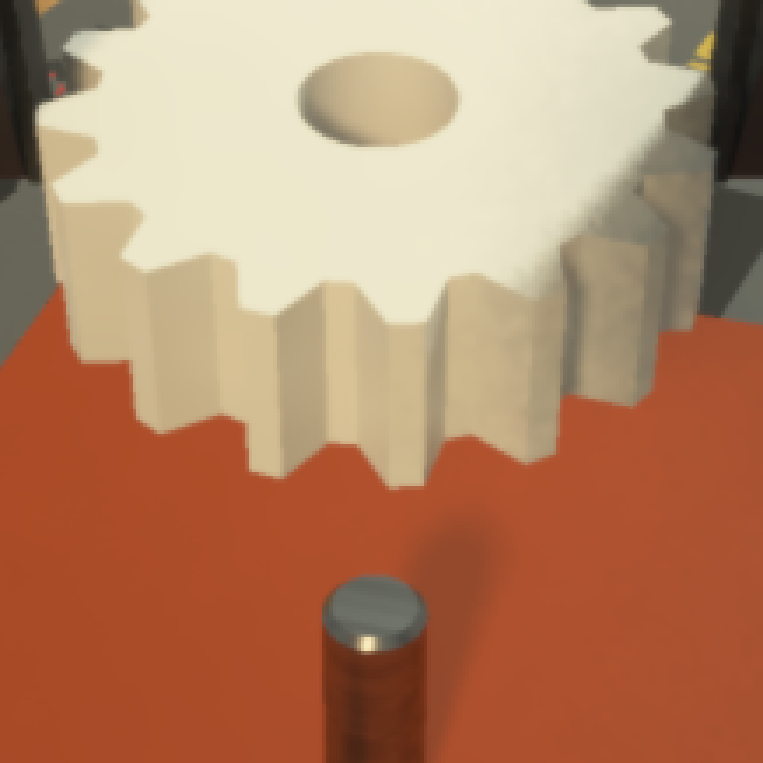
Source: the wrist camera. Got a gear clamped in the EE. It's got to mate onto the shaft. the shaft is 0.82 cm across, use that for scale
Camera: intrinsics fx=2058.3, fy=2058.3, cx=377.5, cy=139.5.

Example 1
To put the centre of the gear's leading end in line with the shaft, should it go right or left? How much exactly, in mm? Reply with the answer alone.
0 mm
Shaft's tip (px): [374, 605]
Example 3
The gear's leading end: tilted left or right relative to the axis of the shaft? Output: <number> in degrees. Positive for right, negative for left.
0.3
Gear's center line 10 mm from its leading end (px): [378, 136]
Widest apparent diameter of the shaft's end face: 87 px
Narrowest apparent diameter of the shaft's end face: 62 px
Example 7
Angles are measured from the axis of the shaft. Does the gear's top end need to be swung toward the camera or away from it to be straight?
The top end needs to be swung away from the camera.
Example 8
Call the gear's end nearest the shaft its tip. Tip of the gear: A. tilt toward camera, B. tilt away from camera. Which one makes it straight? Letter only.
A
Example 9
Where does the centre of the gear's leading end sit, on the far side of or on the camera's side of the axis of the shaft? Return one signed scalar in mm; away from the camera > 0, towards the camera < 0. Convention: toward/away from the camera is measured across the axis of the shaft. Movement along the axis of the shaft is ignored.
0
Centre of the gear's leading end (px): [378, 254]
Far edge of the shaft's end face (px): [374, 575]
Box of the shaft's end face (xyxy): [331, 575, 418, 636]
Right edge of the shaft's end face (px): [418, 605]
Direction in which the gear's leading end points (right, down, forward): [0.00, 0.80, 0.60]
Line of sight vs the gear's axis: 50.3°
